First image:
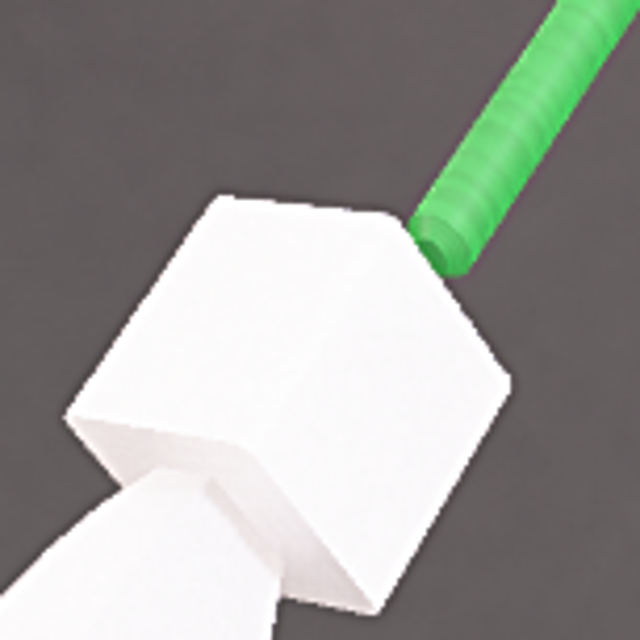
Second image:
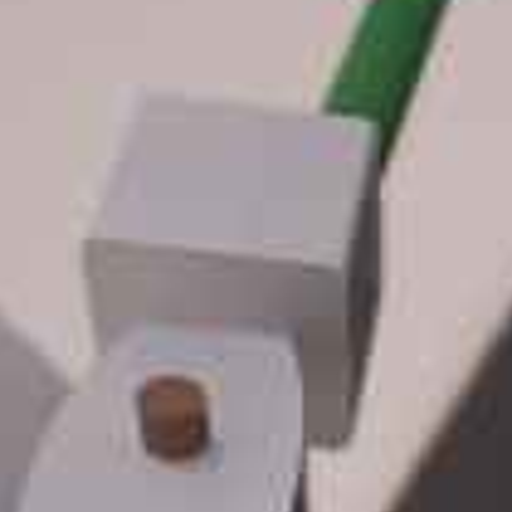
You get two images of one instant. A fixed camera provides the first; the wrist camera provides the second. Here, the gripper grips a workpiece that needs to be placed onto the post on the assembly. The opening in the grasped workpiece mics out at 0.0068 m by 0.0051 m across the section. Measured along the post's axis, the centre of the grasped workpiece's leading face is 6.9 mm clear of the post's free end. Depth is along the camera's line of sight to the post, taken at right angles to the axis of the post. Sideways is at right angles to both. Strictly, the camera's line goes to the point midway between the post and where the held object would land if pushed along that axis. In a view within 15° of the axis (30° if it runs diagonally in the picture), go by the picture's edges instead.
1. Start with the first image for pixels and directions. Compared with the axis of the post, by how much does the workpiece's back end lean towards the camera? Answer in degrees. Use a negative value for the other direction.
-4

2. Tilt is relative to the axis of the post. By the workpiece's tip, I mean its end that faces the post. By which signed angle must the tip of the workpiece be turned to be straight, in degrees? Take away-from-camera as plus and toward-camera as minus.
+4°

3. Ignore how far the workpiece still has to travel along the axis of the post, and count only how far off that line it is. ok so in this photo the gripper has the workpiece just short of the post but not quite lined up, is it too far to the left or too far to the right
too far to the left

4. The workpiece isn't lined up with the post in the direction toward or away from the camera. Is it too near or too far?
Too near

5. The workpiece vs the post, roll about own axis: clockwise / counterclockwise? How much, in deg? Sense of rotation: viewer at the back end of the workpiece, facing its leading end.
24° counterclockwise
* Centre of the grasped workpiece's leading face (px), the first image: [364, 291]
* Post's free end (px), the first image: [430, 258]
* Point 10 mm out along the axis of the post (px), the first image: [356, 369]
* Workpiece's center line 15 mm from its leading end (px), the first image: [246, 477]
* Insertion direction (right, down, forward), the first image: [0.44, -0.67, 0.60]
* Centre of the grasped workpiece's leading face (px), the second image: [265, 201]
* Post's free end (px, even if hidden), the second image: [339, 174]
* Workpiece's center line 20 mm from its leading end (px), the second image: [217, 369]
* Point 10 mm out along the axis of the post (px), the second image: [311, 244]
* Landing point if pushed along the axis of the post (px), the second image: [286, 154]
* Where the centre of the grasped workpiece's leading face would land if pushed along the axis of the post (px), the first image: [415, 215]
